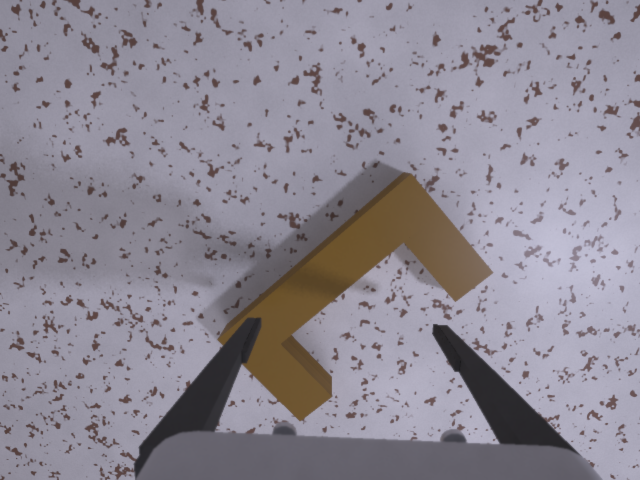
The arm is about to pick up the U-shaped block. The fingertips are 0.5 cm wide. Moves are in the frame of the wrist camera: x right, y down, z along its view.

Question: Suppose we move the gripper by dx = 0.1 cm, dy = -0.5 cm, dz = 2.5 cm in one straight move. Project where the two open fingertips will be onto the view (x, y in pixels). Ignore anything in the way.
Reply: (270, 300) and (418, 305)

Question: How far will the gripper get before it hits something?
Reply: About 1.3 cm

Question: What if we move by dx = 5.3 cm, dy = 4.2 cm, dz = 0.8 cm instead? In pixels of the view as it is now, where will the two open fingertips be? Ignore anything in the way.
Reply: (383, 412) and (546, 418)

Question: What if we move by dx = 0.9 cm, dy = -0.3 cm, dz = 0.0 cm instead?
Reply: (281, 314) and (452, 320)

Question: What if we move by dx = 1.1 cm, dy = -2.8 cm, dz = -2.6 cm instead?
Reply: (281, 258) and (485, 266)
